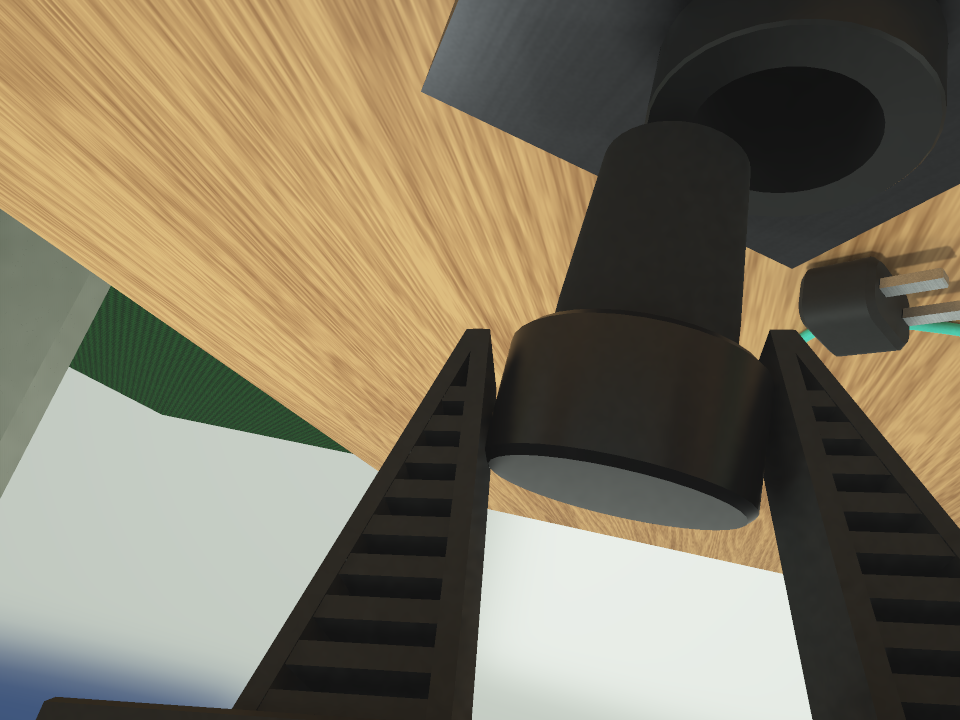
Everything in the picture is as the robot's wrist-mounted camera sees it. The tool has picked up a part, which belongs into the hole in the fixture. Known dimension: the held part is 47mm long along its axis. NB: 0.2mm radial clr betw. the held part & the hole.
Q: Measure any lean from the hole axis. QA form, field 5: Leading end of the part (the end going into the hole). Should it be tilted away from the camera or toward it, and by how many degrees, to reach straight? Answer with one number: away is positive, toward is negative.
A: 2°
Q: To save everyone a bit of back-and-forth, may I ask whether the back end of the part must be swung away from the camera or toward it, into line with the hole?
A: Toward
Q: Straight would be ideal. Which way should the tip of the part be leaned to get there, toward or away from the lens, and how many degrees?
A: Away from the lens, 2°
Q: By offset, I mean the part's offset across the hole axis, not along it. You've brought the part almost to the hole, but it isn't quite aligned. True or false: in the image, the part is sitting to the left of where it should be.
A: True
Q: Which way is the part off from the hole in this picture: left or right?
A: left
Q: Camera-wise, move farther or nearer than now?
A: Nearer
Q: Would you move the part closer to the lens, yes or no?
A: Yes
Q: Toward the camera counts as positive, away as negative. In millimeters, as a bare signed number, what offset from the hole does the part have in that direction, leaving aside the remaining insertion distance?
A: -4
